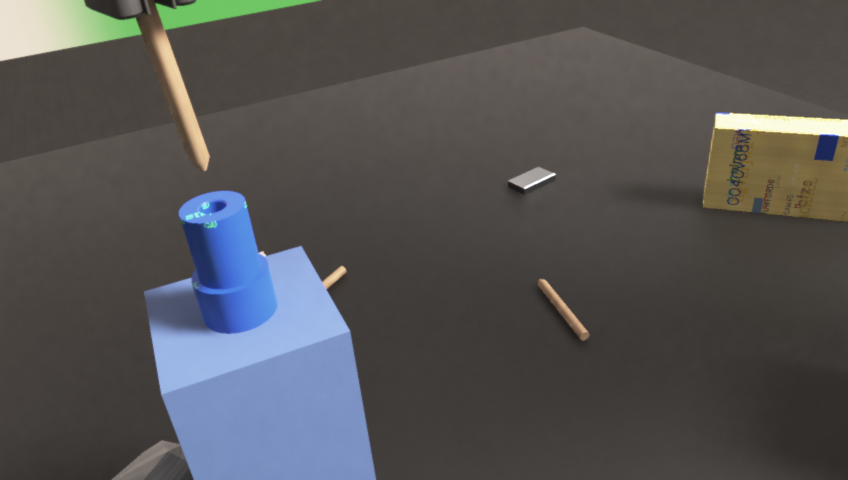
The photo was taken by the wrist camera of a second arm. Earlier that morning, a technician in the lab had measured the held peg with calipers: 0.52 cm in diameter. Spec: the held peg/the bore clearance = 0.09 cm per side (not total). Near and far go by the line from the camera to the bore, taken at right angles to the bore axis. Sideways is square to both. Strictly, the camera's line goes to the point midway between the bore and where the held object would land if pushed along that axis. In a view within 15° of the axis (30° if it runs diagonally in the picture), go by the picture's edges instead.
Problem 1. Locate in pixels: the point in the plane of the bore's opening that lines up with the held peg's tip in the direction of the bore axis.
(212, 204)
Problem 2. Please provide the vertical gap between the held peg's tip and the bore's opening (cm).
1.00 cm
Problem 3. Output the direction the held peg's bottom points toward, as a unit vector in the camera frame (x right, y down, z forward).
[0.17, 0.85, 0.50]
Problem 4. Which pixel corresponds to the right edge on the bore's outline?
(225, 203)
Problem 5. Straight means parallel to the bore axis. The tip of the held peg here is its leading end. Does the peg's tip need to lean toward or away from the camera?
It needs to lean away from the camera.
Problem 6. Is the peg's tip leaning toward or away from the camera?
It's leaning toward the camera.
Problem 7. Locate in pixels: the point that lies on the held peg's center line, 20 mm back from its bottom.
(176, 95)
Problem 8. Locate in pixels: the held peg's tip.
(203, 170)
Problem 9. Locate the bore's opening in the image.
(212, 206)
